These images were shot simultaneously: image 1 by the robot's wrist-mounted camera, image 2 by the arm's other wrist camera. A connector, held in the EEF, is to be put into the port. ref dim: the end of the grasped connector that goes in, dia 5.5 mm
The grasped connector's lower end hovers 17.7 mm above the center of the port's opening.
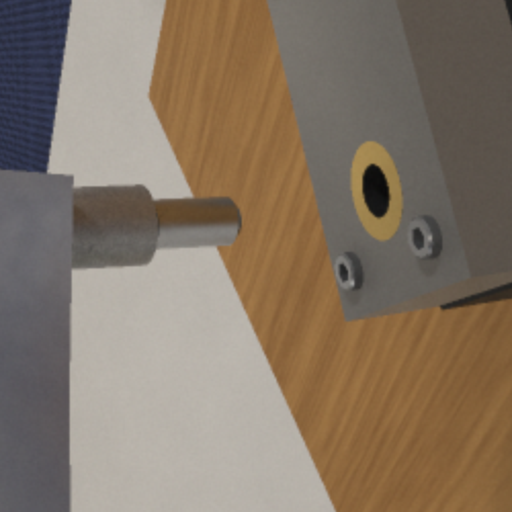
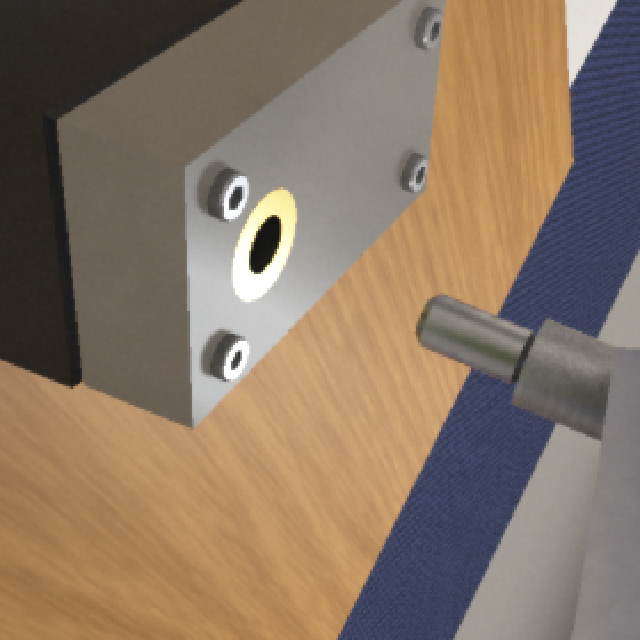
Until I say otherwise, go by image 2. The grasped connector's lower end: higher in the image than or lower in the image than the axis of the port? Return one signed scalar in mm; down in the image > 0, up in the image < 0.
1.1

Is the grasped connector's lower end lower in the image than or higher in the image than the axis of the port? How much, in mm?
lower, 1.1 mm

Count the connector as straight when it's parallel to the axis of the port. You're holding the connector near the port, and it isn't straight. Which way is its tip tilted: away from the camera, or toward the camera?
toward

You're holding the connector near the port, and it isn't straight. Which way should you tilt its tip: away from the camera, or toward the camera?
away

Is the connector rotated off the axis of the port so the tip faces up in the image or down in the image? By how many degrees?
up, 2°
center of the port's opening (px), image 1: [376, 190]
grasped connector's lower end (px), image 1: [233, 220]
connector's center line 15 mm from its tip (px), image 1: [107, 226]
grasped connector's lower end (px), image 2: [423, 316]
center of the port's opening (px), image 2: [265, 244]
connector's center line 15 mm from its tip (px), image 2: [568, 377]
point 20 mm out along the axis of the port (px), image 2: [450, 314]
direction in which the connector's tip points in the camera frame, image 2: [-0.92, -0.39, 0.02]
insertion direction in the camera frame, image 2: [-0.93, -0.35, 0.15]
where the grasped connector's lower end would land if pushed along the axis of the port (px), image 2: [259, 254]
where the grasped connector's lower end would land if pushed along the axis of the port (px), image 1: [380, 198]
